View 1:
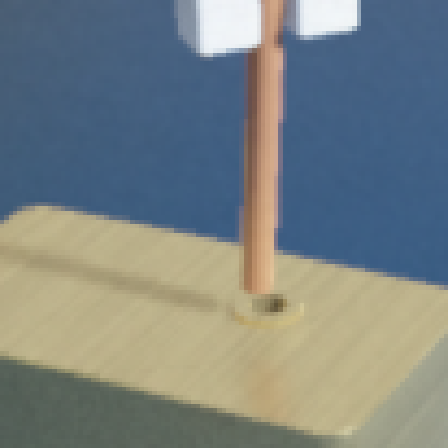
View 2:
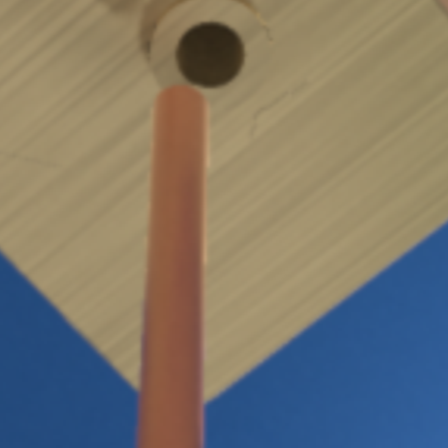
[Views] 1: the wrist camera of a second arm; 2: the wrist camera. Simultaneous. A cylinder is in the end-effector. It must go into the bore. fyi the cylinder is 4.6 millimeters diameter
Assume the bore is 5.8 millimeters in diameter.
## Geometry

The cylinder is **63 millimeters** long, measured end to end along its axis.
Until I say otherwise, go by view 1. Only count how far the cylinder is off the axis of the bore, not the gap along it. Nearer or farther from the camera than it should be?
nearer
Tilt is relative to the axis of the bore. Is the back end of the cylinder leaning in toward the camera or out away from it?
toward
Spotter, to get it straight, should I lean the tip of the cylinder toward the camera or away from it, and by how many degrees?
Toward the camera, 15°
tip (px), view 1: [256, 284]
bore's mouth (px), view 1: [268, 304]
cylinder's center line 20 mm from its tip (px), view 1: [260, 175]
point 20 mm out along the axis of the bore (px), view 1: [262, 178]
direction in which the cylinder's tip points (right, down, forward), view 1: [-0.07, 0.59, 0.81]
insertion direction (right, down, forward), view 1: [0.01, 0.78, 0.63]
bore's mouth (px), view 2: [210, 55]
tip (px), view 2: [180, 108]
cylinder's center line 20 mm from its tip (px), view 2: [175, 267]
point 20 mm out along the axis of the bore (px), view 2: [217, 143]
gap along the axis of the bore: 5.2 mm
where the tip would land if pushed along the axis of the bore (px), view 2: [179, 86]
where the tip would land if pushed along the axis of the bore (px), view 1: [258, 316]
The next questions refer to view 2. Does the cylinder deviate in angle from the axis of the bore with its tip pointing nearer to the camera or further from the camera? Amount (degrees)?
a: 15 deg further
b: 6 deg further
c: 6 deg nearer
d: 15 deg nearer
d
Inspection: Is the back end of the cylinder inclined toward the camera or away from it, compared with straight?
The back end is inclined 15° away from the camera.
